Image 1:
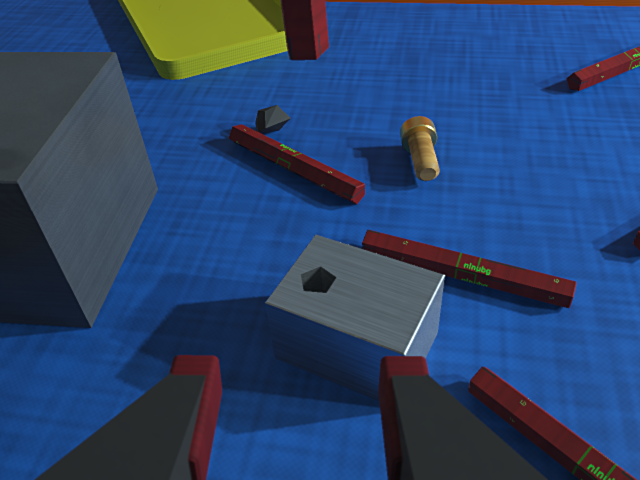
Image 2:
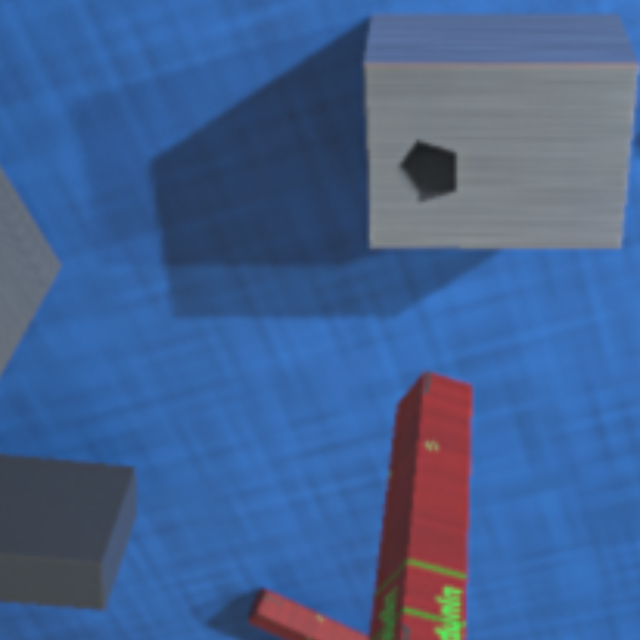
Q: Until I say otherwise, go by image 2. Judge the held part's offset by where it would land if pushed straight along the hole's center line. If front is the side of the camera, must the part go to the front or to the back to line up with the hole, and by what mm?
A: To the back, 0.9 mm.

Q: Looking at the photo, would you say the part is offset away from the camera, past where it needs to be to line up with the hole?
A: No

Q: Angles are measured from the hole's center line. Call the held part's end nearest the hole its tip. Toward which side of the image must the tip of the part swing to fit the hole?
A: Left

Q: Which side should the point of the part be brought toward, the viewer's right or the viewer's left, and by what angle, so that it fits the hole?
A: The viewer's left, 1.9°

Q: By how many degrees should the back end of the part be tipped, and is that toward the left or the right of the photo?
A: 1.9°, toward the right.

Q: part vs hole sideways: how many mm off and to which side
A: 2.3 mm, right

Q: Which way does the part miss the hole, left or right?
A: right
